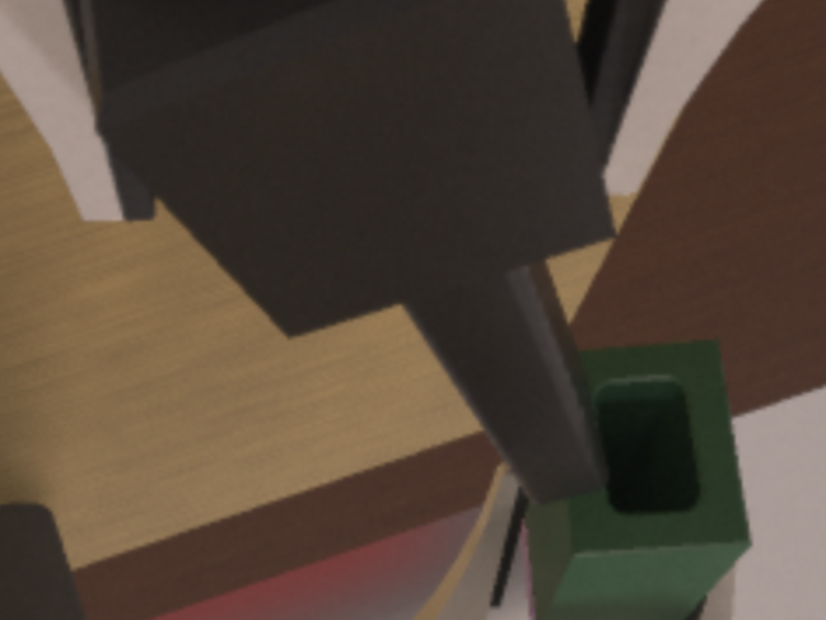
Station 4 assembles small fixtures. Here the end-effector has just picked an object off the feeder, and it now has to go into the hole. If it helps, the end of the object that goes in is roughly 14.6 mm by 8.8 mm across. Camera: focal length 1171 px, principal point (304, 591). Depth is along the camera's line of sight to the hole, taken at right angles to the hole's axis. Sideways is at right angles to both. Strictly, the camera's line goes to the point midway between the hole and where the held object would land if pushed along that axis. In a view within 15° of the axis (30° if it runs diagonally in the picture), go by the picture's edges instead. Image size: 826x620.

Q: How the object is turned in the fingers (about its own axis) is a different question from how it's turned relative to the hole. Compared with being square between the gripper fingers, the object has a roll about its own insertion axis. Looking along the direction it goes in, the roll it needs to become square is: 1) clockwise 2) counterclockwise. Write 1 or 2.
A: 1

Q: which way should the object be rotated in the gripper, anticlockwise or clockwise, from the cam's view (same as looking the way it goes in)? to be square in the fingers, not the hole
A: clockwise

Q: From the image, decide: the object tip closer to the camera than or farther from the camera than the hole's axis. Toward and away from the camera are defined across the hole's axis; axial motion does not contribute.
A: Closer

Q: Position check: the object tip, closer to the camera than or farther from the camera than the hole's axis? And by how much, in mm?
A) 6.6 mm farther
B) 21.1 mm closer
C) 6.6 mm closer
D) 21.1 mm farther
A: C

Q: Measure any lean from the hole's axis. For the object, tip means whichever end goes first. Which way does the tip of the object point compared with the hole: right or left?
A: Right

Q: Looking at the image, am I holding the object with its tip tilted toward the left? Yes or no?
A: No

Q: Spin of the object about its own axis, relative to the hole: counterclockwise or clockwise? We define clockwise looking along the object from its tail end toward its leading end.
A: Counterclockwise

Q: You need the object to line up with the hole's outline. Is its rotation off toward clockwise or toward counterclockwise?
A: It's off toward counterclockwise.

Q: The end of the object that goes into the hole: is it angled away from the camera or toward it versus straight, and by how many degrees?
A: Away from the camera, 10.8°

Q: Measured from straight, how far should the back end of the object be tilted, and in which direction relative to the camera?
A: 10.8°, away from the camera

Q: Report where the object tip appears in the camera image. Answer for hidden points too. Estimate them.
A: (556, 434)

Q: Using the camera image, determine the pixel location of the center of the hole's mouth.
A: (647, 444)

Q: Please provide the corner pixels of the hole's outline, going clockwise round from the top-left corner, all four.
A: (593, 383), (684, 376), (704, 507), (610, 514)

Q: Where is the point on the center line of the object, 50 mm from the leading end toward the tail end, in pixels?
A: (449, 211)

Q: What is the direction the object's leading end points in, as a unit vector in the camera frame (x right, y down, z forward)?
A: [0.35, 0.18, 0.92]

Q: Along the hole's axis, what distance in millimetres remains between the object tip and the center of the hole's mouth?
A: 8.3 mm

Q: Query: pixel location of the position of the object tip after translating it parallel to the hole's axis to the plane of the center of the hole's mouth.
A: (547, 463)

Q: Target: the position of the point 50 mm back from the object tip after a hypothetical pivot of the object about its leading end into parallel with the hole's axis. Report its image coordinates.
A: (651, 134)
